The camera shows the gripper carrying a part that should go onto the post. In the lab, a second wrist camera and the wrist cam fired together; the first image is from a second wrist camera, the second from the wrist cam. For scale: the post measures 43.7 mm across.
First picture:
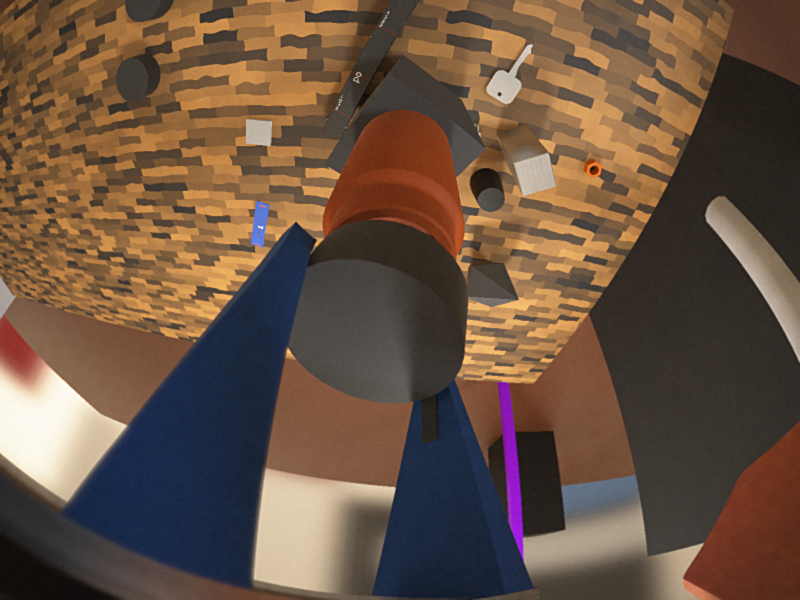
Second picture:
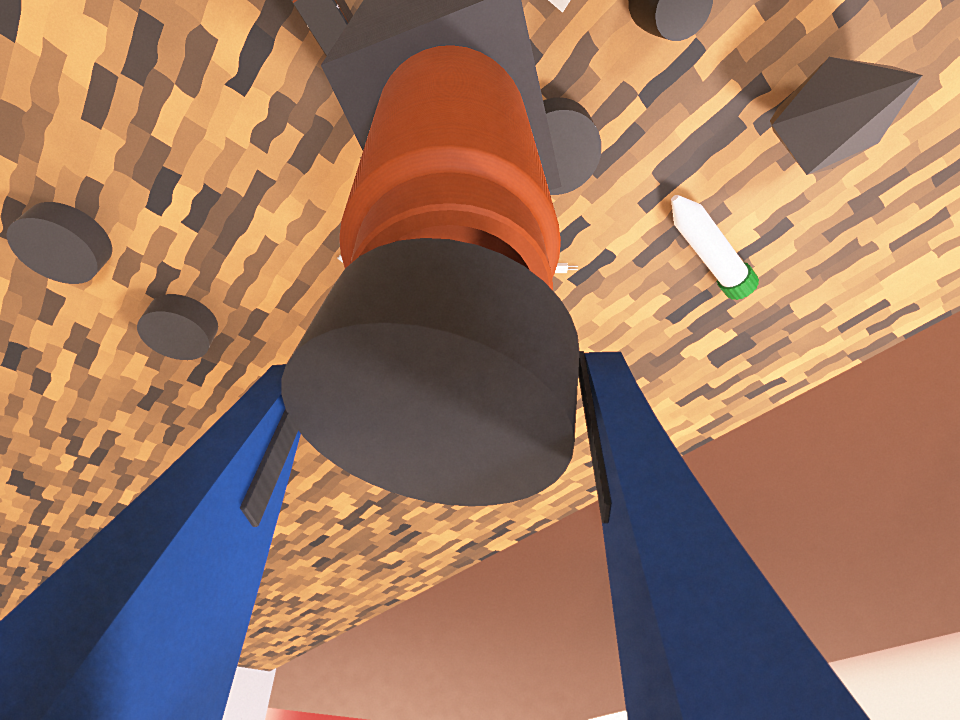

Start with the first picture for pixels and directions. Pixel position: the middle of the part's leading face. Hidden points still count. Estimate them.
(384, 295)
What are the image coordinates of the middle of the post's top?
(388, 264)
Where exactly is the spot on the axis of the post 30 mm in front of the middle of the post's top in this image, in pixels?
(379, 339)
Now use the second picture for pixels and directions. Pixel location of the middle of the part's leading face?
(451, 346)
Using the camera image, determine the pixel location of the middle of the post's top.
(451, 300)
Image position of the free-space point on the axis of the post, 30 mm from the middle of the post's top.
(450, 409)
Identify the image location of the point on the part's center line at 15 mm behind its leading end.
(433, 406)
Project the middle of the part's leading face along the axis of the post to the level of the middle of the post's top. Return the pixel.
(451, 301)
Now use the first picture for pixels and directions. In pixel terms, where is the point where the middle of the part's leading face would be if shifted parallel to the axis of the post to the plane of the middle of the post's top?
(388, 264)
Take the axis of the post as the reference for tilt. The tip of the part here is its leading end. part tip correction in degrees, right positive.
-9
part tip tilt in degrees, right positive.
9
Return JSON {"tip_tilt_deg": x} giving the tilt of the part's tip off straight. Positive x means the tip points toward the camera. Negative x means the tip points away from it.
{"tip_tilt_deg": -8}
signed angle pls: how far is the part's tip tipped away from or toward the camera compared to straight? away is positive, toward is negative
+8°
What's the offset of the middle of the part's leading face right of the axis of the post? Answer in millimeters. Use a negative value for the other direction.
0
